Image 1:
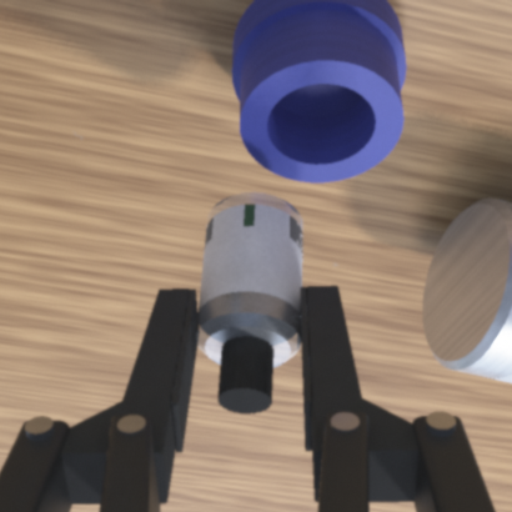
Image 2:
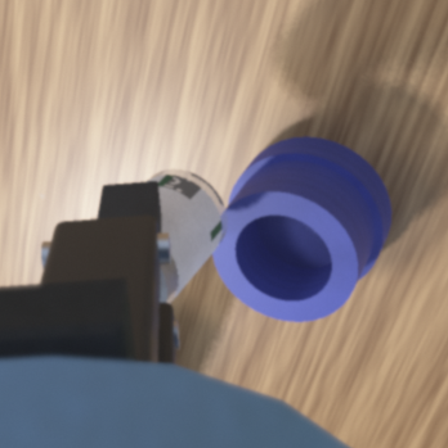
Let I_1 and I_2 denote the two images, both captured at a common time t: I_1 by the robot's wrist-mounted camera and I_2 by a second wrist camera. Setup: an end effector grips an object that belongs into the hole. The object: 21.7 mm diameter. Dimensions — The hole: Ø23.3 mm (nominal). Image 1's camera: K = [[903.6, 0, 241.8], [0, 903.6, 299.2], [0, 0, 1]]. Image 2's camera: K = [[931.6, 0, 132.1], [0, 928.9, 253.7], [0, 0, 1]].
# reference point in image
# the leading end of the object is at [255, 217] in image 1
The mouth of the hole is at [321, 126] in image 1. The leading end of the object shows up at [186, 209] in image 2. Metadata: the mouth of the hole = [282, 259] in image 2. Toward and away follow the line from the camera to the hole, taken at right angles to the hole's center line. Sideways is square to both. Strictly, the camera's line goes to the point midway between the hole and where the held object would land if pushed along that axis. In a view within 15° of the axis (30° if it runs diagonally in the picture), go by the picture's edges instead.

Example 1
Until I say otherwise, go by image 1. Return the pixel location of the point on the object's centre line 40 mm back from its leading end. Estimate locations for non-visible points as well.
[246, 370]
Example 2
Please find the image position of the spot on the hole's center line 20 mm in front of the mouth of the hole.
[324, 194]
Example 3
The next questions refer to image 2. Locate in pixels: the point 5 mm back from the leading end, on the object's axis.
[176, 219]
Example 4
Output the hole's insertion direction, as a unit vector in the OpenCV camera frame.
[0.42, -0.50, 0.76]
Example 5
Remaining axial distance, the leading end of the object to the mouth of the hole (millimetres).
8.4 mm
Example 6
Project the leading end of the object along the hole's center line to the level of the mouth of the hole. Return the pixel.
[199, 193]
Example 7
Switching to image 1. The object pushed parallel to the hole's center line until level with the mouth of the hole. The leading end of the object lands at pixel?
[255, 190]
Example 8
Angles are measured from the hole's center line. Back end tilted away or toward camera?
away
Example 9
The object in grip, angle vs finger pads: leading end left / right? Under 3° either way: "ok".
ok
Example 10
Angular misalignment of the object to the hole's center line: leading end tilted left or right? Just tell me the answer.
right
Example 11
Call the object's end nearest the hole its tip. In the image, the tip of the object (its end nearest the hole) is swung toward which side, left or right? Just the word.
right
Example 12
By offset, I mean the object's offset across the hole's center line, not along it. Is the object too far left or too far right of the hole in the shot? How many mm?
Left, 14.9 mm
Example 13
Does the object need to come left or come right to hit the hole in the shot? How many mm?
Right, 14.9 mm
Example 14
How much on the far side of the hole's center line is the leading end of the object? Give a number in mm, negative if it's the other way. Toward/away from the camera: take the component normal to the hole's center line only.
19.6
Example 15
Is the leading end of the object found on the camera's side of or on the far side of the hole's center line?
far side
